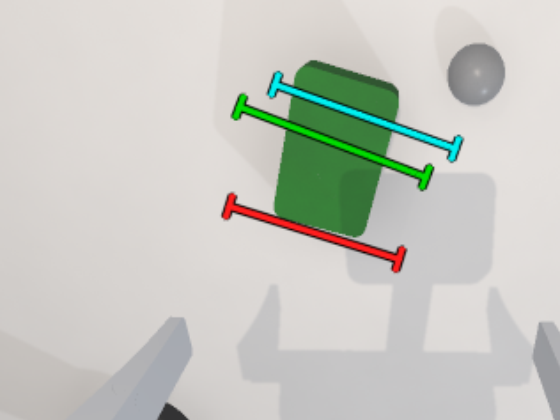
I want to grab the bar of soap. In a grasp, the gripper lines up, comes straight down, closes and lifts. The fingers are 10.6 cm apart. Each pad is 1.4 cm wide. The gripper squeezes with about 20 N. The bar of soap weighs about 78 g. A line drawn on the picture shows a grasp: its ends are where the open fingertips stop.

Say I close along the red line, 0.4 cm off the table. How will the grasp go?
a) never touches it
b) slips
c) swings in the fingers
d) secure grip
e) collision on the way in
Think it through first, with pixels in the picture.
Open fingertips: [229, 206] and [398, 259]
Way in: clear.
Between the pads: nothing. They close 0.4 cm to the side of it.
Answer: a
